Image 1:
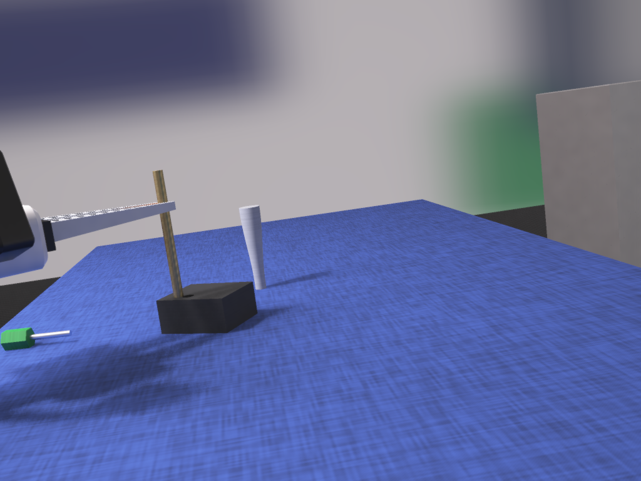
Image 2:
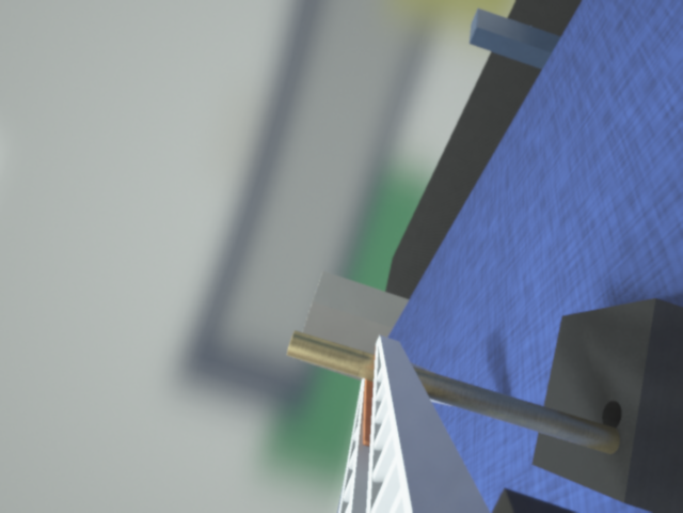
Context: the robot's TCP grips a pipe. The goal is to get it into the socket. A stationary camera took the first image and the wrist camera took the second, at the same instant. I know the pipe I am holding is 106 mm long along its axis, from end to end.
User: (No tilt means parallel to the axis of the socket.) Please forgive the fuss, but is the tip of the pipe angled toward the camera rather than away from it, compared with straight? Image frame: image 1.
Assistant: Yes

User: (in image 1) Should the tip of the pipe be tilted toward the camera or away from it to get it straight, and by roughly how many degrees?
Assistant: Away from the camera, 2°

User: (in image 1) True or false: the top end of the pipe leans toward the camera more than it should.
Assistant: False

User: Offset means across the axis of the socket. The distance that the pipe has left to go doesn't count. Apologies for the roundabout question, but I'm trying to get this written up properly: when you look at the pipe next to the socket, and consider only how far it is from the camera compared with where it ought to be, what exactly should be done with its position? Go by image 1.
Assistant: Move it closer to the camera

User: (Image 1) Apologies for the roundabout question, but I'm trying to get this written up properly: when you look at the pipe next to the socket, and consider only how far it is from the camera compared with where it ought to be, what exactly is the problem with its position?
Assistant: It's too far from the camera

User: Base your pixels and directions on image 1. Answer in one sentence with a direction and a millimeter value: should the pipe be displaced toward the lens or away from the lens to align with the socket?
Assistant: It should be displaced 2.5 mm toward the lens.

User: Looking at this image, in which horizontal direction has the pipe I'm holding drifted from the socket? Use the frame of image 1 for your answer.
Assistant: To the left.
